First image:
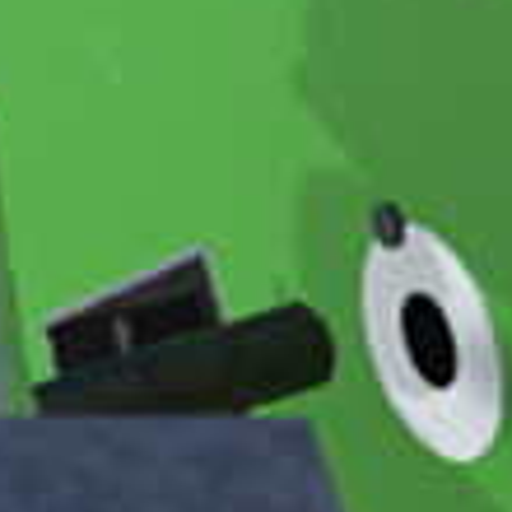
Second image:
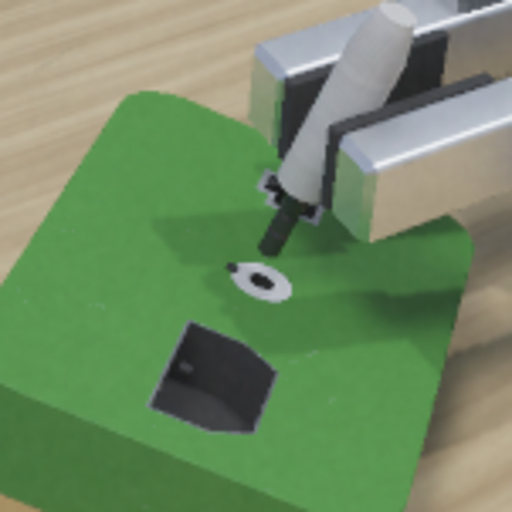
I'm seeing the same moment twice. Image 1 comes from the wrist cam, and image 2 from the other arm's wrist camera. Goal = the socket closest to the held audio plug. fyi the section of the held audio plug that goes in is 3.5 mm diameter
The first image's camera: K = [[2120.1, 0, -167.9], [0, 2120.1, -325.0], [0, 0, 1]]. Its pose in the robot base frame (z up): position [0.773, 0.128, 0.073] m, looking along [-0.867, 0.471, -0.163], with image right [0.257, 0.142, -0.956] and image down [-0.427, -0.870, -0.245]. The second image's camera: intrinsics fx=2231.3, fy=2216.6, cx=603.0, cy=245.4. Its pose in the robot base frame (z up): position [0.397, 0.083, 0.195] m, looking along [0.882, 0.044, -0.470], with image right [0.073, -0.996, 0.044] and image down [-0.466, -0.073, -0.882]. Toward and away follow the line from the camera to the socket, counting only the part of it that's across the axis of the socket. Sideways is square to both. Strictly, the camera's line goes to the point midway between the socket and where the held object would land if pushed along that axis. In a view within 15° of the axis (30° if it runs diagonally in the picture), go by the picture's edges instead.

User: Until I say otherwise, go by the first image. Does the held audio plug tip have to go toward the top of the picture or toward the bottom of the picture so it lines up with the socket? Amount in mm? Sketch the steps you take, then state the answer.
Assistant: Tip at [320, 339], socket at [429, 340]
Gap along the axis ≈ 5.0 mm
Pushed straight in, it lands at [424, 315]
Its miss has a component of 25.2 px toward the top of the picture
Scale that way ≈ 25.36 px/mm
Offset = 25.2 / 25.36 = 1.0 mm
Final answer: Down, 1.0 mm
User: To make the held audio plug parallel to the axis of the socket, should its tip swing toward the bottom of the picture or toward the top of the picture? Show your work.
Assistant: Tip at [320, 339]
10 mm back along its center line: [103, 410]
If it were straight, that would be at [103, 389]
The difference has a component of 20.0 px toward the bottom of the picture
At about 26.7 px/mm, that's 20.0 / 26.7 = 0.7 mm
Its back end leans asin(0.7 / 10) = 4° that way, so its tip points toward the top of the picture
Final answer: Down
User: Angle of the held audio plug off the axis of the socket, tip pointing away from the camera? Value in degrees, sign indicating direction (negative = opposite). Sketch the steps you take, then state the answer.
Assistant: Tip at [320, 339]
10 mm back along its center line: [103, 410]
If it were straight, that would be at [103, 389]
The difference has a component of 5.8 px further from the camera
At about 9.77 px/mm, that's 5.8 / 9.77 = 0.6 mm
Its back end leans asin(0.6 / 10) = 3° that way, so its tip points nearer to the camera
Final answer: -3
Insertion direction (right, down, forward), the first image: [0.94, -0.10, 0.33]
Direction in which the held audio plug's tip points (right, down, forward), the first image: [0.94, -0.19, 0.30]
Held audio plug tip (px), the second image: [267, 252]
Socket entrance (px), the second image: [261, 281]
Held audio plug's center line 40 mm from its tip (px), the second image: [378, 50]
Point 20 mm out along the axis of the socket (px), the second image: [307, 176]
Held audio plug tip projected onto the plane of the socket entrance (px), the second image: [255, 278]
